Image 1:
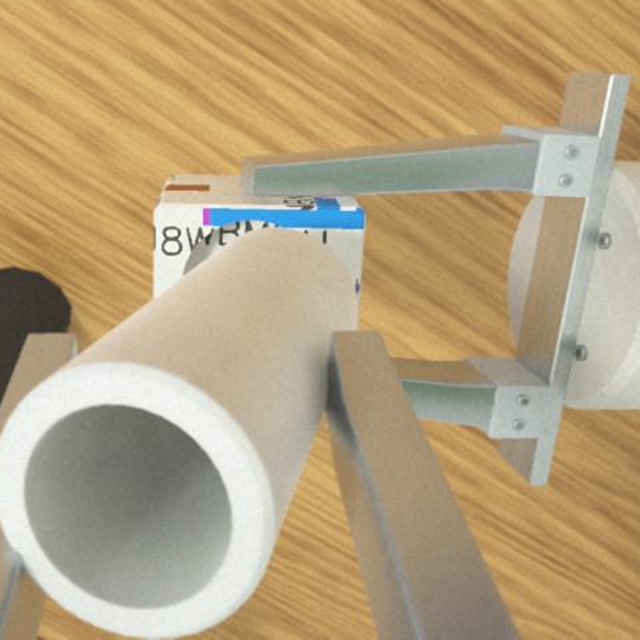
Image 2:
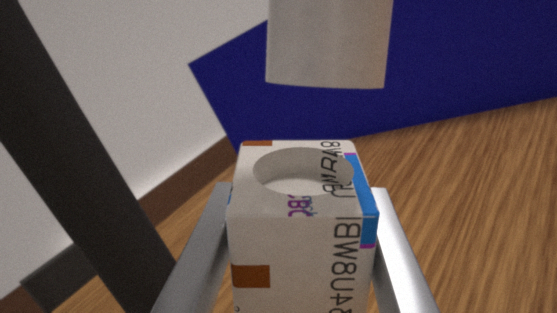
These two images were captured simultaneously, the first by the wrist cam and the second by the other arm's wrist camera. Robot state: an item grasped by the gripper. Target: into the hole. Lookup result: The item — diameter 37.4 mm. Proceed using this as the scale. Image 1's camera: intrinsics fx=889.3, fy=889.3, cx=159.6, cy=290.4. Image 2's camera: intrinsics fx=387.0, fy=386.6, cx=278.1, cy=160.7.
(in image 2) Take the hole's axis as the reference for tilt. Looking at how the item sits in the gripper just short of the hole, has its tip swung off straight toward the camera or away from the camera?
Its tip has swung 13° toward the camera.
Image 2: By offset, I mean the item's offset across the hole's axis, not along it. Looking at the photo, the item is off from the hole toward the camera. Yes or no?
Yes
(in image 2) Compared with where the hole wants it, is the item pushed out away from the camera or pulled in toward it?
Pulled in
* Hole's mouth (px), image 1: (249, 287)
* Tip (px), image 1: (276, 306)
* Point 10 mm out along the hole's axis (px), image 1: (250, 298)
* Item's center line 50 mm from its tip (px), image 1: (226, 372)
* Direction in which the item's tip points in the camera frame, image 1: [0.30, -0.22, 0.93]
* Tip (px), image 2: (323, 83)
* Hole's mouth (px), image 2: (302, 168)
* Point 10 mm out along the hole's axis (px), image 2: (303, 144)
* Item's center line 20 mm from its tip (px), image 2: (328, 17)
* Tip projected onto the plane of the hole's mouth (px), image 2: (319, 175)
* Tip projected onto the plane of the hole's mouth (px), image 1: (270, 268)
